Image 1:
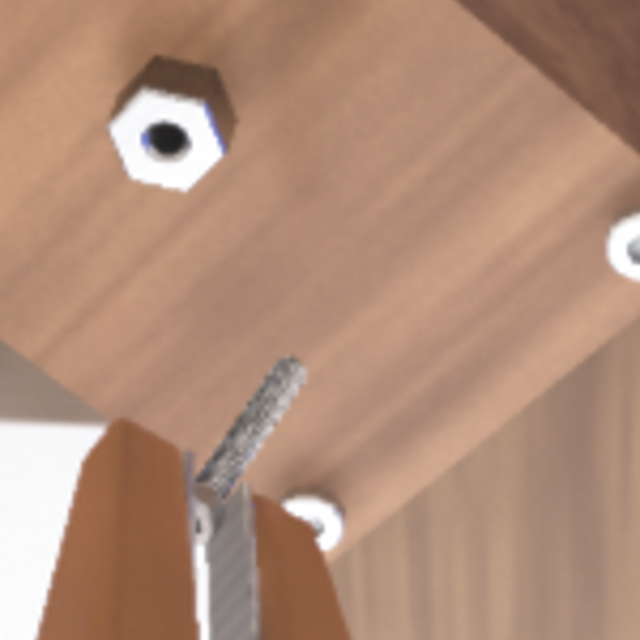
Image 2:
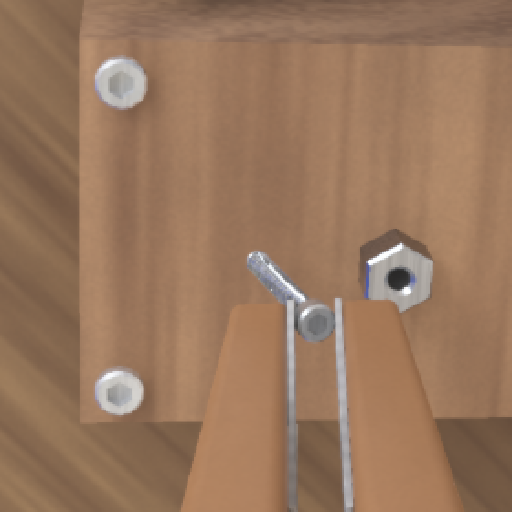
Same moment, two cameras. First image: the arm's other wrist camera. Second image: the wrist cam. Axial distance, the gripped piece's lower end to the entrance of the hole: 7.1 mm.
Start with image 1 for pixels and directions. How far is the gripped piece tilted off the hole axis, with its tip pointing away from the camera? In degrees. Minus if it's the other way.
2
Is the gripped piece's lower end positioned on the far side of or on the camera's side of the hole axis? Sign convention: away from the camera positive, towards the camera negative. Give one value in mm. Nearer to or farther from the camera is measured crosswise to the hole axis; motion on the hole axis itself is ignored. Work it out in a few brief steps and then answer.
Image 1: tip at (290, 370), hole at (166, 142)
Image 2: tip at (256, 261), hole at (399, 281)
Let g be the gap along the axis, d the offset away from image 1's camera, and s the offset to the right in image 1
s ≈ 15.5 mm
In image 1 it looks 15.1 mm out along the axis: 0.53 g + 0.84 d - 0.06 s = 15.1
In image 2 it looks -9.5 mm out along the axis: 0.43 g - 0.9 d + 0.04 s = -9.5
Solving: g = 7.1 mm, d = 14.6 mm
Answer: 14.6
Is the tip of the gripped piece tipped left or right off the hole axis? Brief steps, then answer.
Tip at (290, 370)
20 mm back along its center line: (206, 494)
If it were straight, that would be at (259, 518)
The difference has a component of 57.1 px left
At about 12.63 px/mm, that's 57.1 / 12.63 = 4.5 mm
Its rear end leans asin(4.5 / 20) = 13° that way, so its tip points right
Answer: Right
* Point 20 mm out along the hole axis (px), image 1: (122, 271)
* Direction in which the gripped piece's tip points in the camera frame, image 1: [0.37, -0.44, 0.82]
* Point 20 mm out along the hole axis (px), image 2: (426, 345)
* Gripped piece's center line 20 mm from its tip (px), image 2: (306, 312)
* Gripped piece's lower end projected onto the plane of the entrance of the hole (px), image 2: (252, 240)
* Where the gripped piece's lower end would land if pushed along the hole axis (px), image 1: (300, 323)
